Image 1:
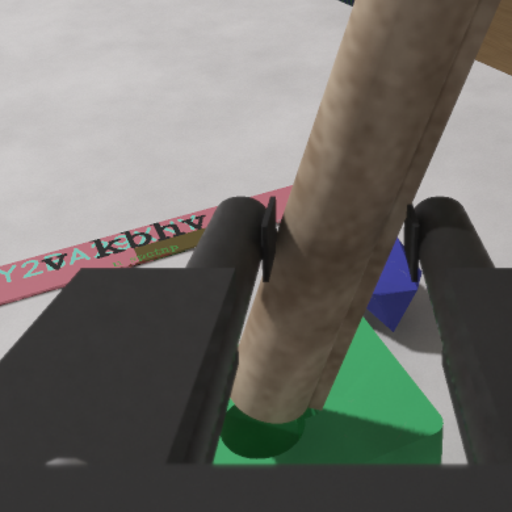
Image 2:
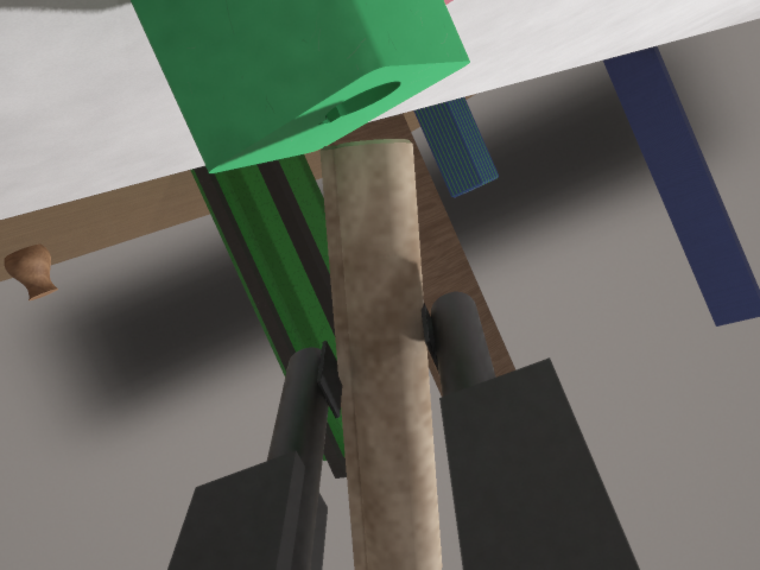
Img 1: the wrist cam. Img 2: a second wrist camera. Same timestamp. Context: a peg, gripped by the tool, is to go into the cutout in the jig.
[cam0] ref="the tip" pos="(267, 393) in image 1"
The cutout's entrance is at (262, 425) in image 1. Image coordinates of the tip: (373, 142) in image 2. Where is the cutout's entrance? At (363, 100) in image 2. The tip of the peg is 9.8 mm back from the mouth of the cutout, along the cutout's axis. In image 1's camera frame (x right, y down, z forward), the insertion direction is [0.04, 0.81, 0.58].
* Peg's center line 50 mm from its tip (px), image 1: (335, 213)
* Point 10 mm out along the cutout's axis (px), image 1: (258, 394)
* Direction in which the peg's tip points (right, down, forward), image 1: [-0.30, 0.78, 0.55]
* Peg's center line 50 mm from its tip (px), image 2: (388, 351)
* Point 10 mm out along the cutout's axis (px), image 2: (380, 139)
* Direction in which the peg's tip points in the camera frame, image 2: [-0.07, -0.99, -0.10]
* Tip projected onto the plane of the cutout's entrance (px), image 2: (355, 104)
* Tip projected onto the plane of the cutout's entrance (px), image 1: (271, 423)
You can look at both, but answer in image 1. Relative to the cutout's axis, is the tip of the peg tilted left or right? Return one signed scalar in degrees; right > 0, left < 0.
-20
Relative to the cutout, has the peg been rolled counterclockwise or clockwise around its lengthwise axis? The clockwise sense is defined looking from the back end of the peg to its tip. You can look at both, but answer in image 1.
Clockwise
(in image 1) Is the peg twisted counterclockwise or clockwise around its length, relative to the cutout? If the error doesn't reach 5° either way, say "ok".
Clockwise
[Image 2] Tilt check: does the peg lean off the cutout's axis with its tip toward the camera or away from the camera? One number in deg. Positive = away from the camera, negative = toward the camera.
-2
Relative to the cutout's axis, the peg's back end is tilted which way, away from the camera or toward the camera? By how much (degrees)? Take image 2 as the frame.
Away, 2°
